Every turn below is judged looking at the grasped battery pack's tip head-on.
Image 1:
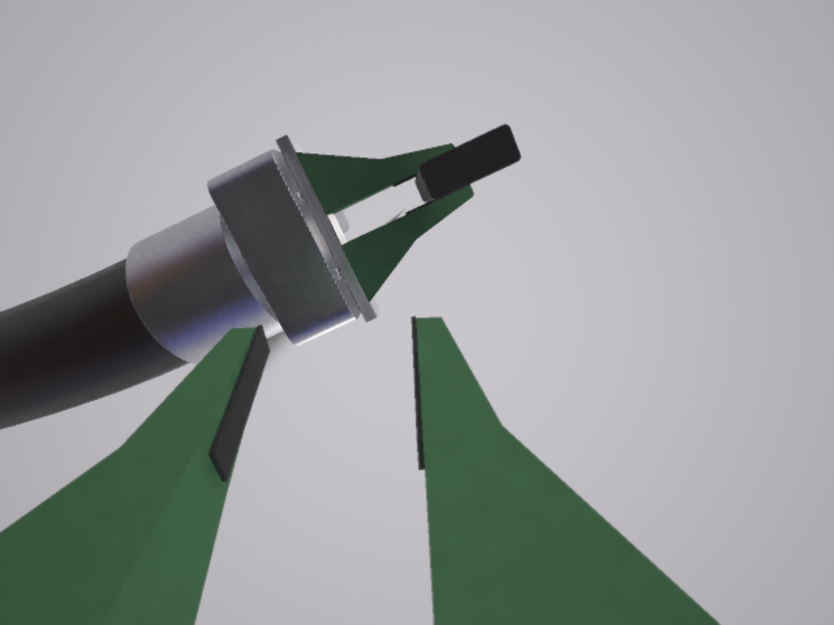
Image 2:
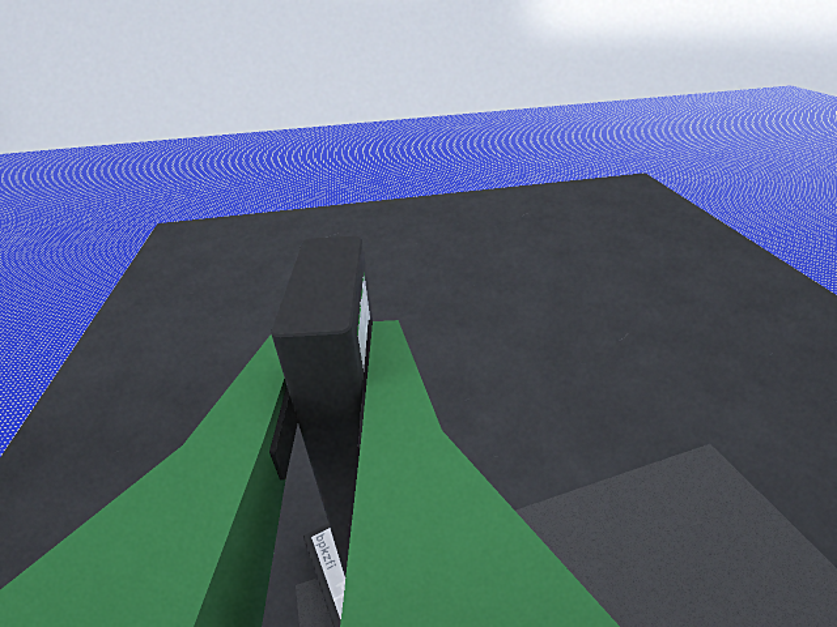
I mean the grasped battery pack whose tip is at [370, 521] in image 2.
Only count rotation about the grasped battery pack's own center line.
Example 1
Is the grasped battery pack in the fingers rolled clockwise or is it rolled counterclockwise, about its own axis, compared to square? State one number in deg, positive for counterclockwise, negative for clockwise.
0.0
